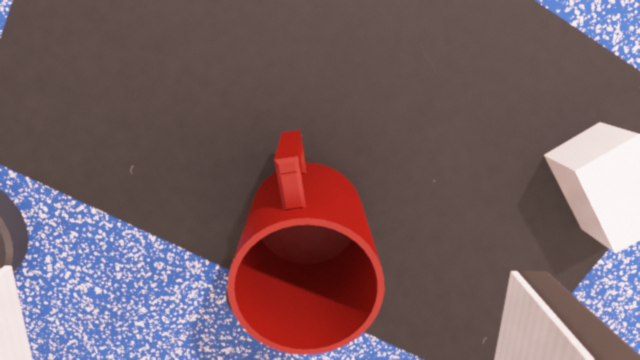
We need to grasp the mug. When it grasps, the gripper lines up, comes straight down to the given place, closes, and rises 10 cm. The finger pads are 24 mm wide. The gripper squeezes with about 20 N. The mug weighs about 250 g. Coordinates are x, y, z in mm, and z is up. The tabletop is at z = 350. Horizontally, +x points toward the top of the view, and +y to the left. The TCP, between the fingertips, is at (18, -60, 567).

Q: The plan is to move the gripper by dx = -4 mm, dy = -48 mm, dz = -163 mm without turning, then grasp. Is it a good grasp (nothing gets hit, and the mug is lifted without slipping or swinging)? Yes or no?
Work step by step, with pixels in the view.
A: Open fingertips: (288, 145) and (464, 148)
Their height above the table: 54 mm
Way in: a finger hits the mug at (285, 172).
Answer: No

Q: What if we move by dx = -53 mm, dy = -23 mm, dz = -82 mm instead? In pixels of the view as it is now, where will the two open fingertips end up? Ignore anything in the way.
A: (224, 302) and (458, 304)

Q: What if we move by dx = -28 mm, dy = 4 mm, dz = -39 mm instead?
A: (104, 315) and (425, 317)
